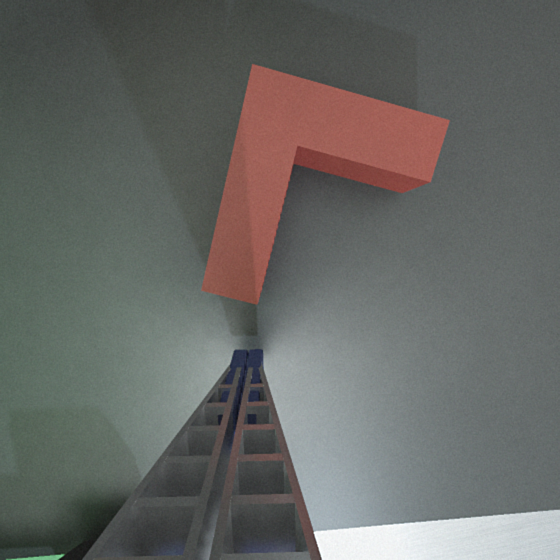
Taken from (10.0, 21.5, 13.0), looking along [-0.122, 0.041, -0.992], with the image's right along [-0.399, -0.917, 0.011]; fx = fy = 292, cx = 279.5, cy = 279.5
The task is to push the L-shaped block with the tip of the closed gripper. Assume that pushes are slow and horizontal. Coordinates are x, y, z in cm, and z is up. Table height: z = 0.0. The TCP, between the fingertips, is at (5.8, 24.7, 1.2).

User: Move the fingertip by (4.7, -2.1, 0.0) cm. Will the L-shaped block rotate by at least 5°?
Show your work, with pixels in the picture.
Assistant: The push goes from (249, 364) to (249, 242).
In the picture, it goes mostly up.
The center of mass is at (297, 176).
The push's line passes left of the center of mass.
Pushing up, left of the center of mass, turns it clockwise.
Answer: Yes

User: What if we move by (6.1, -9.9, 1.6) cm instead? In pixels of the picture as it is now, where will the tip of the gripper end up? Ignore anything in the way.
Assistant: (442, 107)

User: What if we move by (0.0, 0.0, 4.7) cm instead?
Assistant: (232, 436)

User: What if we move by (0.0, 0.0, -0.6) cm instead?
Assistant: (250, 358)
